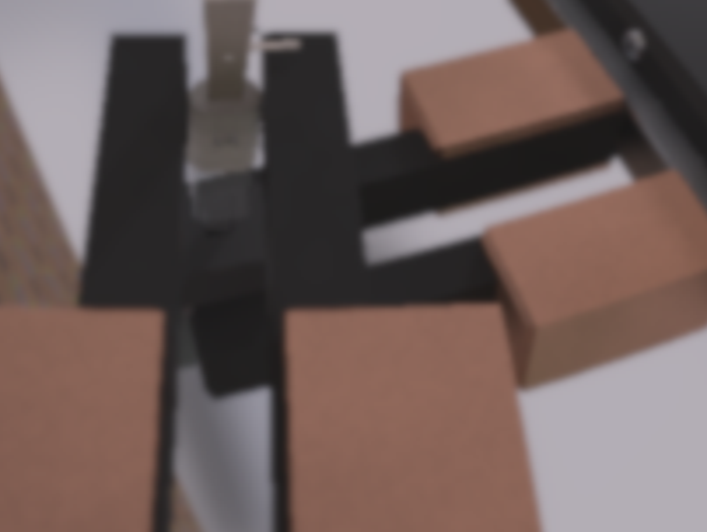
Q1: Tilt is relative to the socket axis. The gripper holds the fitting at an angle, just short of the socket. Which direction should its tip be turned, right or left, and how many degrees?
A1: Right, 2 degrees
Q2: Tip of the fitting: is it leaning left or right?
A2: Left.
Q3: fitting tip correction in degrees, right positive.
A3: 2
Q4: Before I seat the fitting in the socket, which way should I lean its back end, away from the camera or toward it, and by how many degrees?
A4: Away from the camera, by 11 degrees.
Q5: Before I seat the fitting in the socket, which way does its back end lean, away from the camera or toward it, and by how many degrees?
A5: Toward the camera, by 11 degrees.
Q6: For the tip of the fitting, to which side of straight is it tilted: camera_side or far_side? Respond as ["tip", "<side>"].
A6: ["tip", "far_side"]
